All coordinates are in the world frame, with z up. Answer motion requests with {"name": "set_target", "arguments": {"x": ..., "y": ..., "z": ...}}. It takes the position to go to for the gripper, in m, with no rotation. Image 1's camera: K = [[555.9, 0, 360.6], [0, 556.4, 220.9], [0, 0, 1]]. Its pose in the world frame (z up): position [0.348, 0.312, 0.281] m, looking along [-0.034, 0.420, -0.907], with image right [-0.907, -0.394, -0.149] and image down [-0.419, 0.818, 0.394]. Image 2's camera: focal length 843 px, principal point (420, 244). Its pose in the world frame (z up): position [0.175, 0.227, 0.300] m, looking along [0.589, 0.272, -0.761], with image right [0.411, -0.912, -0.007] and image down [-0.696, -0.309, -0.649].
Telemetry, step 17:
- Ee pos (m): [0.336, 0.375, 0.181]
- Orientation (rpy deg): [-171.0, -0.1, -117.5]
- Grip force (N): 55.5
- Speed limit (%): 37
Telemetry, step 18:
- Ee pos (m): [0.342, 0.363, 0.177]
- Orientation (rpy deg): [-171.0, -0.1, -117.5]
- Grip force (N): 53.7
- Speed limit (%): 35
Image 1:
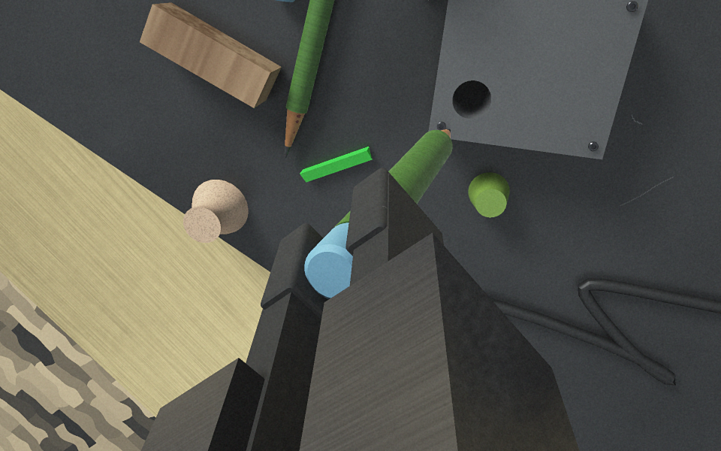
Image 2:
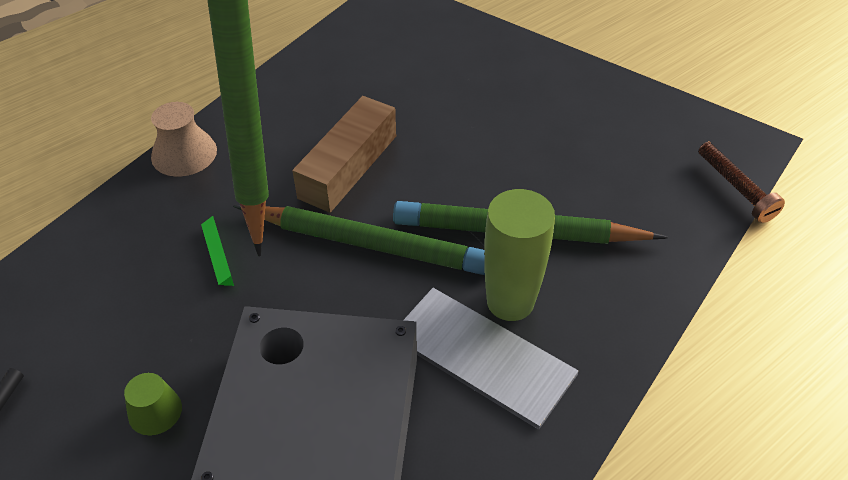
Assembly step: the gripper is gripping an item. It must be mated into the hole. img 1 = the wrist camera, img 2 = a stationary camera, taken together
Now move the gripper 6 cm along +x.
{"name": "set_target", "arguments": {"x": 0.402, "y": 0.363, "z": 0.177}}
